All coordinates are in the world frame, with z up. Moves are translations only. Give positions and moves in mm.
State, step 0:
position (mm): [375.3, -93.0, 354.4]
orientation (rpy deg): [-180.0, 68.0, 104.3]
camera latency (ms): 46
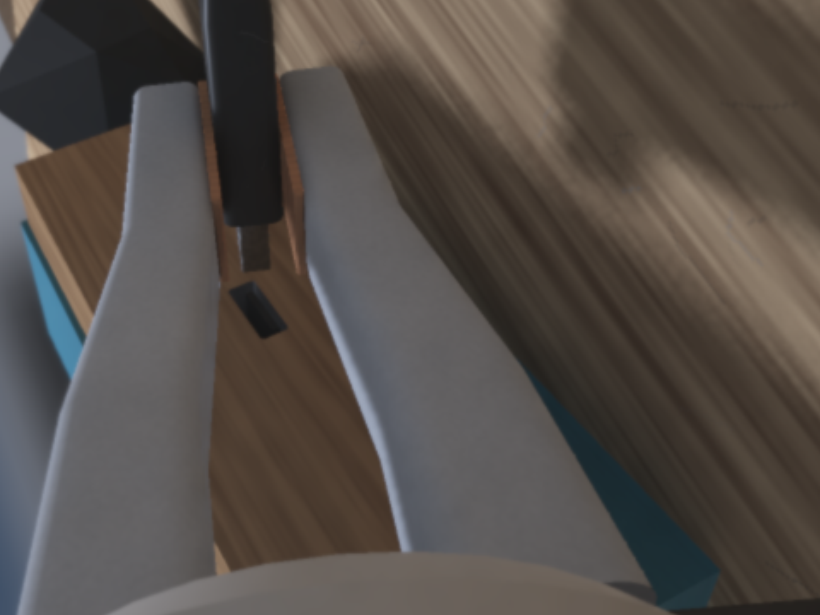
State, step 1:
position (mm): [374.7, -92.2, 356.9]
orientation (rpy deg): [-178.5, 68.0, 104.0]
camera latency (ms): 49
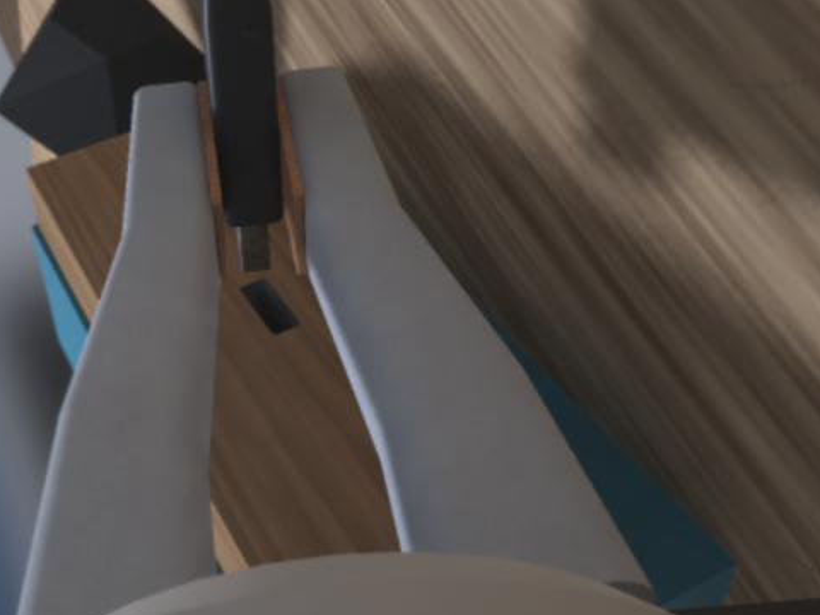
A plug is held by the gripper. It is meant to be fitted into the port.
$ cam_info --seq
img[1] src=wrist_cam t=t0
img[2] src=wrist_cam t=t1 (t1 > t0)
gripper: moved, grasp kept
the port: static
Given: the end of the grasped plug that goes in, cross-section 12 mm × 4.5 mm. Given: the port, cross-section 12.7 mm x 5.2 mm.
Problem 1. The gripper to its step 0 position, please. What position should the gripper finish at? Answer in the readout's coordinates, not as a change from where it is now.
[375.3, -93.0, 354.4]
